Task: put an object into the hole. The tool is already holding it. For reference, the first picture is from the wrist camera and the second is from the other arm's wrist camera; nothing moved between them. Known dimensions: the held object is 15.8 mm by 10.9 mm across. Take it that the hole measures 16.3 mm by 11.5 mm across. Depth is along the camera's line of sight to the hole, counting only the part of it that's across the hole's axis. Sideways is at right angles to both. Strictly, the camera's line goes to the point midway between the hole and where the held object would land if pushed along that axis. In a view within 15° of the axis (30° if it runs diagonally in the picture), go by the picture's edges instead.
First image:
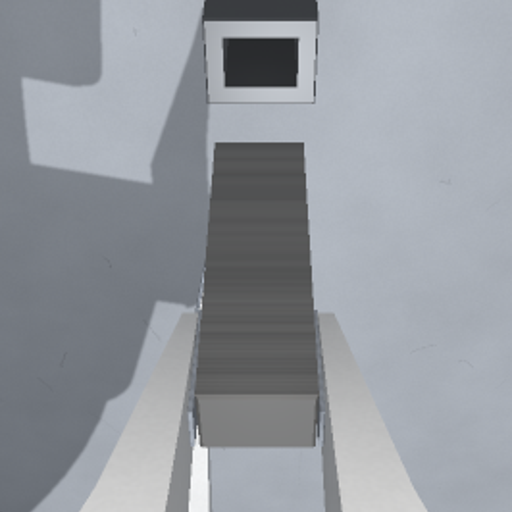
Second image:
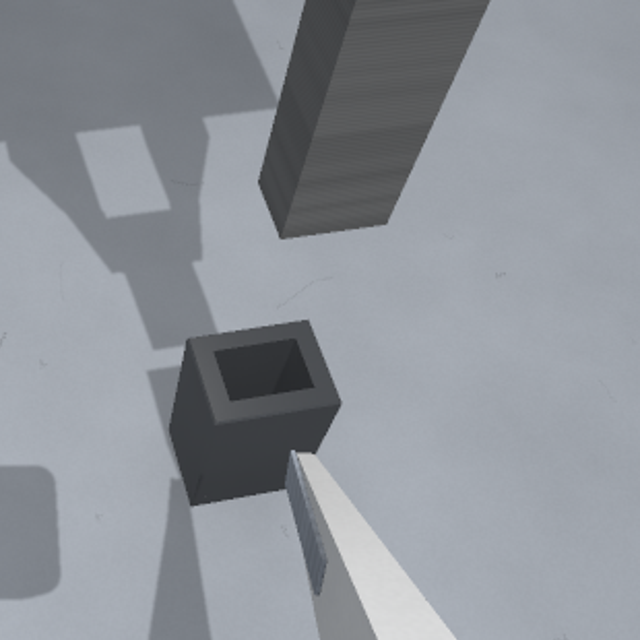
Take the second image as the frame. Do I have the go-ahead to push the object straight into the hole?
Yes. It's lined up and straight, so guide it straight in.
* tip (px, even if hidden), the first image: (259, 167)
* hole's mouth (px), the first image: (260, 63)
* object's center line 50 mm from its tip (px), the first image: (257, 369)
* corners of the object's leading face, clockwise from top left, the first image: (217, 143), (300, 143), (299, 190), (220, 190)
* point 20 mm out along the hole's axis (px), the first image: (260, 110)
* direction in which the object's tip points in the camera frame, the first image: [0.00, -0.73, 0.69]
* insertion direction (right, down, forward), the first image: [0.00, -0.72, 0.69]
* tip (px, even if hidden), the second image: (320, 205)
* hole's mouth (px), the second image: (263, 369)
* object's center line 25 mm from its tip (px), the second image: (377, 46)
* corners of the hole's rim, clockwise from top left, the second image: (213, 351), (295, 338), (314, 387), (230, 401)
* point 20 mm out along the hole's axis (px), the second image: (288, 299)
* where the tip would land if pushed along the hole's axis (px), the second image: (263, 369)
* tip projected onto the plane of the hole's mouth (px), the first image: (260, 63)
